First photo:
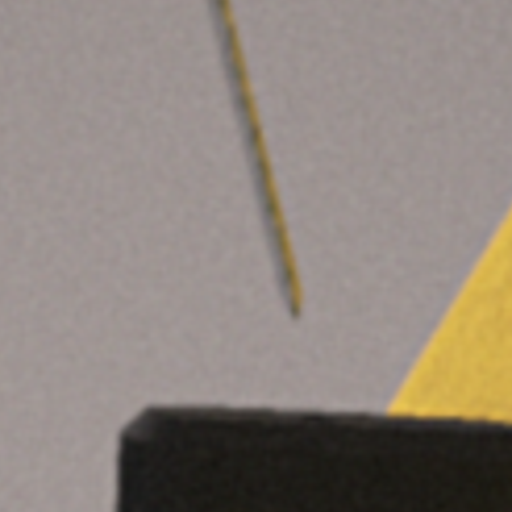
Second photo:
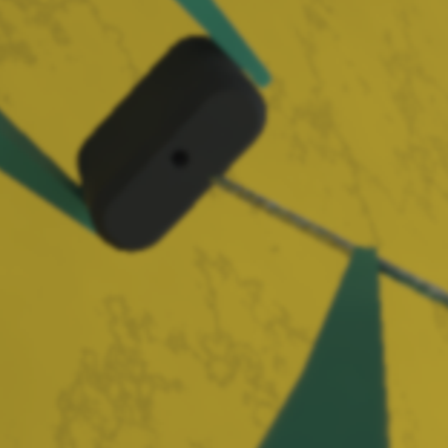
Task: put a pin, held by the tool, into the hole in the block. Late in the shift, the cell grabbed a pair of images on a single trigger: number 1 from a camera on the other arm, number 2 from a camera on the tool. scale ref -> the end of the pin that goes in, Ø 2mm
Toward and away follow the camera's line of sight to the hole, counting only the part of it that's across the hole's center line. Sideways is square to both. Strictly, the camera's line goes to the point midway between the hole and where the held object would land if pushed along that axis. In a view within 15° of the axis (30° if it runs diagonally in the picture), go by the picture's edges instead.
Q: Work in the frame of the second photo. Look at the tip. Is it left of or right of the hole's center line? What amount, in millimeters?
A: 3.2 mm right
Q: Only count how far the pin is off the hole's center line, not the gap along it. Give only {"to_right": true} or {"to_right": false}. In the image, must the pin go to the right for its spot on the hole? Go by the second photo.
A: {"to_right": false}
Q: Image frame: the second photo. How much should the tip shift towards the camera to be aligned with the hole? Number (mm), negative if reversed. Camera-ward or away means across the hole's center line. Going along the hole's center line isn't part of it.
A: 1.7
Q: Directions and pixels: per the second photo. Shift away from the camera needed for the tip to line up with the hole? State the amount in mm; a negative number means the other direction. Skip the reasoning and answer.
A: -1.7
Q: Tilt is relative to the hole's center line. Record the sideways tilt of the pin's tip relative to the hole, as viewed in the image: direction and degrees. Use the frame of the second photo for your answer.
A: Left, 20°
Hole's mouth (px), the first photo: (322, 419)
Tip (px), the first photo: (298, 323)
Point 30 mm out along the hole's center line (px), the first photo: (348, 63)
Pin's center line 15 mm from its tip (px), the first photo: (257, 160)
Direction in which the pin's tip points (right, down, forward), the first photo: [0.24, 0.97, -0.01]
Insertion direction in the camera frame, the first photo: [-0.04, 0.97, 0.23]
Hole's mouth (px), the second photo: (179, 158)
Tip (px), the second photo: (209, 175)
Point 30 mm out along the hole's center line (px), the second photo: (214, 230)
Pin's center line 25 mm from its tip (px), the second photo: (299, 223)
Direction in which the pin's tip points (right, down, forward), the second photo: [-0.61, -0.35, 0.71]
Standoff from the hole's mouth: 8.2 mm
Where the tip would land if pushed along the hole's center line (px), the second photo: (199, 158)
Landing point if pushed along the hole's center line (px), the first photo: (292, 414)
